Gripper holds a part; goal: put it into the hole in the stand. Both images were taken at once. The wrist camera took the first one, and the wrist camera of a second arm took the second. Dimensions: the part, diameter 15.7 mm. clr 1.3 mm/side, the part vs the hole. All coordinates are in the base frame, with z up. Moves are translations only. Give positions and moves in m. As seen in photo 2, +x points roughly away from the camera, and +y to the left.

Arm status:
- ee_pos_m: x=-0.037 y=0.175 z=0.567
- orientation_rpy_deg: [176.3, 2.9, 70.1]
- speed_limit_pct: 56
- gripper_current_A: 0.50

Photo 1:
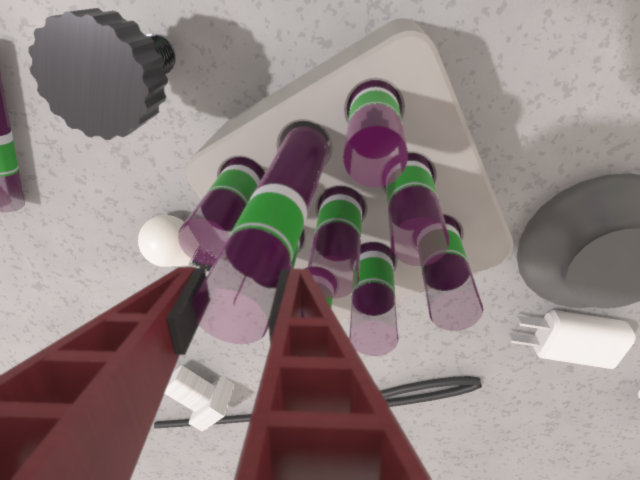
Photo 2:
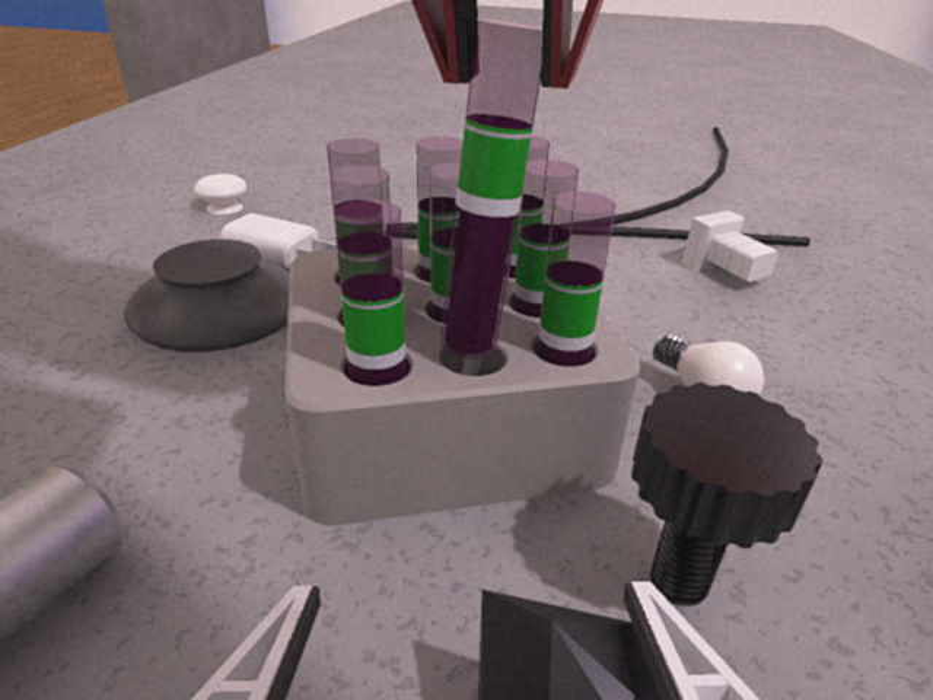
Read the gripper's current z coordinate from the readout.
0.567
